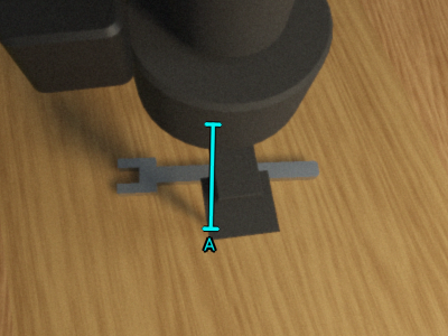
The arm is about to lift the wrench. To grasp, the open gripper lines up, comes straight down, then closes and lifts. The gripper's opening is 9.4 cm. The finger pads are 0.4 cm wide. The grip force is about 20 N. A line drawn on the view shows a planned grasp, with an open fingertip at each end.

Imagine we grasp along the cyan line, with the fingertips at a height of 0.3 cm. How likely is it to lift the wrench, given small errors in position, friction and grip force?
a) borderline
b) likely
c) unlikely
b
